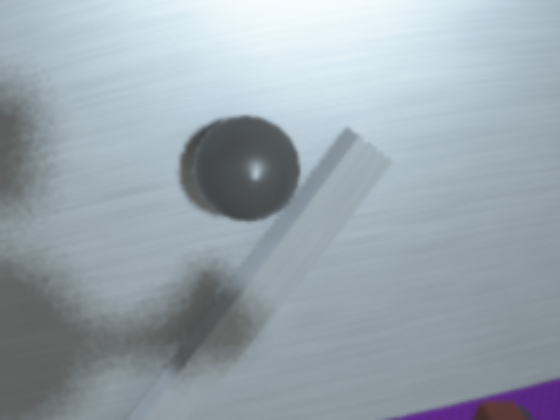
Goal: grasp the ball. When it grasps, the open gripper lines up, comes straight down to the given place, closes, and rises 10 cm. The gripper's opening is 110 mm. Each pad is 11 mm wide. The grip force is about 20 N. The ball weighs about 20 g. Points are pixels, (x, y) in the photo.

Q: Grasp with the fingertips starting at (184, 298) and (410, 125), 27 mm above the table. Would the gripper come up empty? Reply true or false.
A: true
